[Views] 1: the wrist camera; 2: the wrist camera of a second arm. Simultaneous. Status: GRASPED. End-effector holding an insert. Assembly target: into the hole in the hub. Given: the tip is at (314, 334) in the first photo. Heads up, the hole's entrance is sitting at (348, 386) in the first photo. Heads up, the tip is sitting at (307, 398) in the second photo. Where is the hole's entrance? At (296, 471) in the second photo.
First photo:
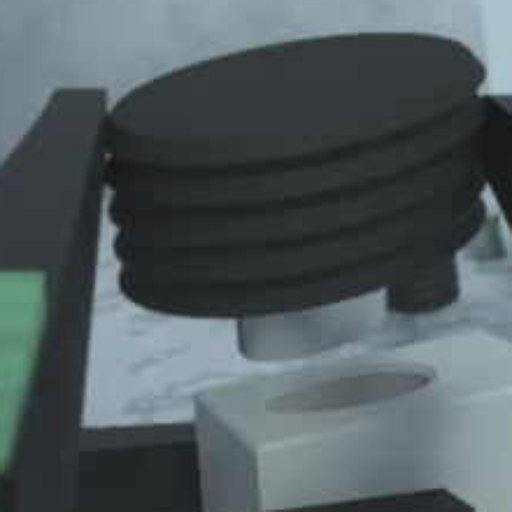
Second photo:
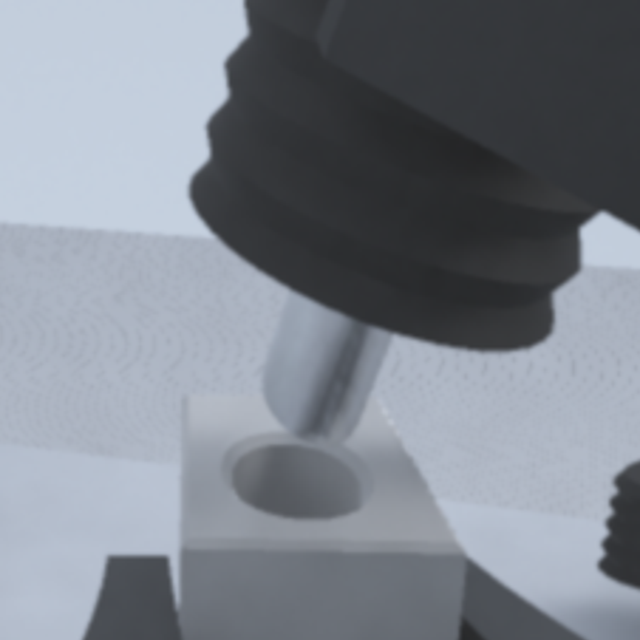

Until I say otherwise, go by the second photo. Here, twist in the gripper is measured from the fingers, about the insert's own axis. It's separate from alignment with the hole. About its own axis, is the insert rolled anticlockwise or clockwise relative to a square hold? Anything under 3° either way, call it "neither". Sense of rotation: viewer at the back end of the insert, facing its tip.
anticlockwise
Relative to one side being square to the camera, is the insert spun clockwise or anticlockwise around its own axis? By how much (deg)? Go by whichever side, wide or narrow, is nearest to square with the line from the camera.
10° anticlockwise
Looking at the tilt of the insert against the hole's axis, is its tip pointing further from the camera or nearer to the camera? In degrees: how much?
6° further
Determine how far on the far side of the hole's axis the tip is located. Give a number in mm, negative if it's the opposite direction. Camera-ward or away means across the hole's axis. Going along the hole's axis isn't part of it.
-4.4
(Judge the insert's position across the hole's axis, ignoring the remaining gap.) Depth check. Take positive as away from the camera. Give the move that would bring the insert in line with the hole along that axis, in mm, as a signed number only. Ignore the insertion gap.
+4.4
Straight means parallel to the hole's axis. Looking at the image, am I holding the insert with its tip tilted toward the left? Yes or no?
Yes
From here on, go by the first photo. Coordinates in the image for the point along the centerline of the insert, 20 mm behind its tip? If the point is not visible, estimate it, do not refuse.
(304, 198)
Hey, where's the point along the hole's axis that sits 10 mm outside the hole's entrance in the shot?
(342, 312)
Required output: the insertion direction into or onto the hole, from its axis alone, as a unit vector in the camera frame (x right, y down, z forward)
[0.08, 1.00, 0.05]
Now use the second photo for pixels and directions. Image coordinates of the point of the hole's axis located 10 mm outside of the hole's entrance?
(301, 363)
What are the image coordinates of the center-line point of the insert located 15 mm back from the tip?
(368, 231)
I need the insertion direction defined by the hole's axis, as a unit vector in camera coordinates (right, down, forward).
[0.00, 0.93, 0.36]
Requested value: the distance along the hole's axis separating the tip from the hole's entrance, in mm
8.0
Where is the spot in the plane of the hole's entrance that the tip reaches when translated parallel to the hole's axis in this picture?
(302, 486)
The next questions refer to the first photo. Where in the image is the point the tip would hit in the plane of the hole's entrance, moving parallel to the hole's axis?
(318, 393)
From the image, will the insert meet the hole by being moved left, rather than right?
No
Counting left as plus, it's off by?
3.9 mm
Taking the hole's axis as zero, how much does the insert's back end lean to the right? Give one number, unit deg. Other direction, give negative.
0
